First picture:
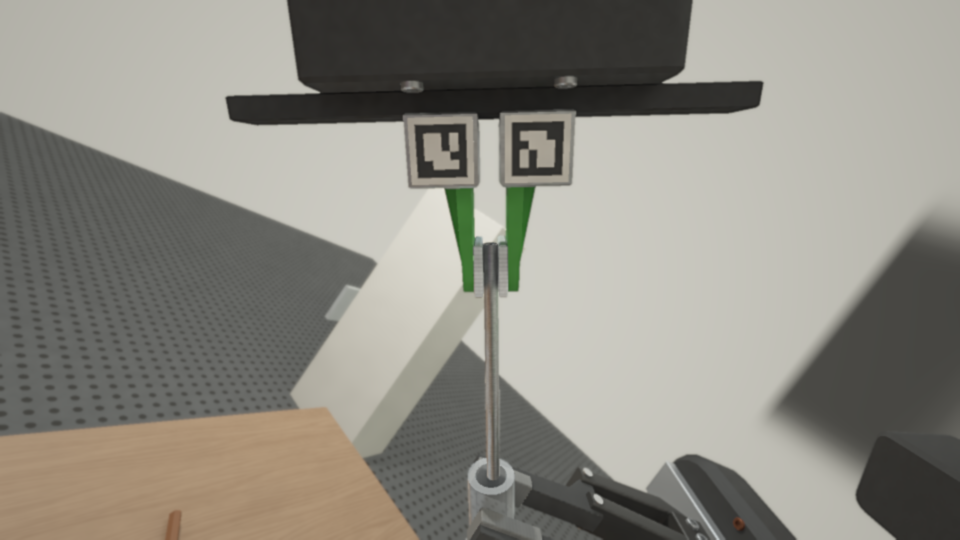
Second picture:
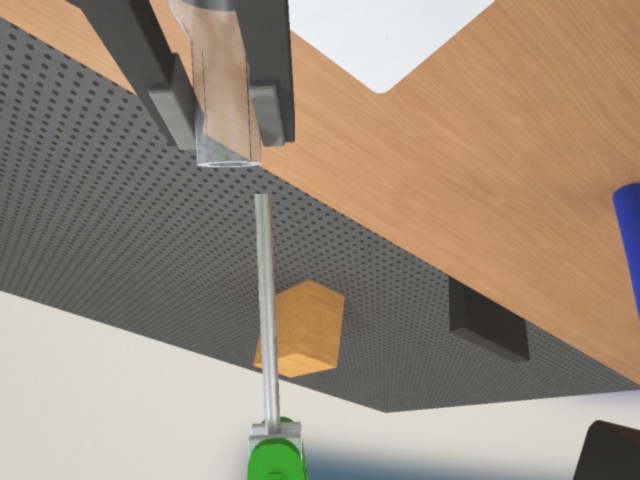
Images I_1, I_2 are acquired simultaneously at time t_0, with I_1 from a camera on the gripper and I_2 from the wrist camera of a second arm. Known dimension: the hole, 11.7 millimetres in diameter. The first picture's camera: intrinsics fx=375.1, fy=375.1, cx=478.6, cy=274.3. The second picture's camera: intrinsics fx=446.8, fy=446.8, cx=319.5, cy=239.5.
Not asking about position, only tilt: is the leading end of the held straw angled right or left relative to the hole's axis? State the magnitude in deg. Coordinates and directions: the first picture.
0.0°
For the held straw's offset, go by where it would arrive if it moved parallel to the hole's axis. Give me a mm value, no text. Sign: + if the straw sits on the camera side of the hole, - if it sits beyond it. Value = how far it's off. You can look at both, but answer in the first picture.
8.6
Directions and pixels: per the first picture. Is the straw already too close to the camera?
Yes
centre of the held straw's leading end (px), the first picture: (493, 475)
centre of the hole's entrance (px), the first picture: (491, 475)
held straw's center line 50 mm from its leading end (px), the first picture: (491, 343)
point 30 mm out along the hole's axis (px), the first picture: (490, 405)
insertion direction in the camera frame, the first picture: [0.02, 0.96, 0.28]
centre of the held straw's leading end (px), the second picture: (262, 193)
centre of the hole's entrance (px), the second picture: (230, 164)
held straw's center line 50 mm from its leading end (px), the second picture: (270, 370)
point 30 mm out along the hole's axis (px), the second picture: (235, 272)
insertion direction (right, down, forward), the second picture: [-0.03, -1.00, -0.09]
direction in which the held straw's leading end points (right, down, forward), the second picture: [-0.03, -1.00, -0.09]
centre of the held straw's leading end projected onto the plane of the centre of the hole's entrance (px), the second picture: (261, 163)
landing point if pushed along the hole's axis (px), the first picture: (493, 494)
